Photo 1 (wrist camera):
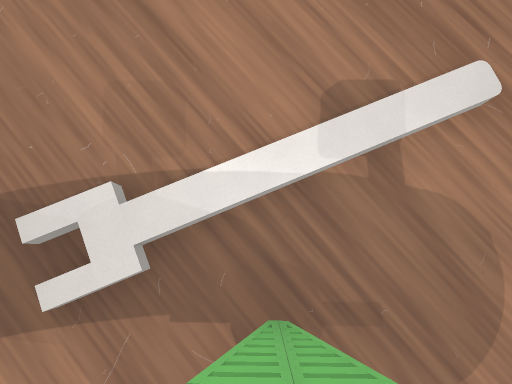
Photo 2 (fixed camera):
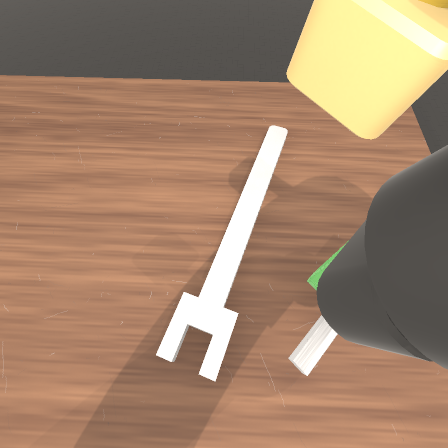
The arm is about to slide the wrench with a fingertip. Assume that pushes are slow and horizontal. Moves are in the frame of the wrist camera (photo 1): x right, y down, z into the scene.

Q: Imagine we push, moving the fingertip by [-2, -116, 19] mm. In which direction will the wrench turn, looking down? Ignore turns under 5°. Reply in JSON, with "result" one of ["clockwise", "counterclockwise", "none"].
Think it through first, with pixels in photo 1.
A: The push goes from [277, 328] to [270, 63].
In photo 1, it goes mostly up.
The center of mass is at [252, 175].
The push's line passes right of the center of mass.
Pushing up, right of the center of mass, turns it counterclockwise.
Answer: {"result": "counterclockwise"}

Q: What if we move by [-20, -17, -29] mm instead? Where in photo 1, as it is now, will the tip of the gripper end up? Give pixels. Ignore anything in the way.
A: [221, 314]
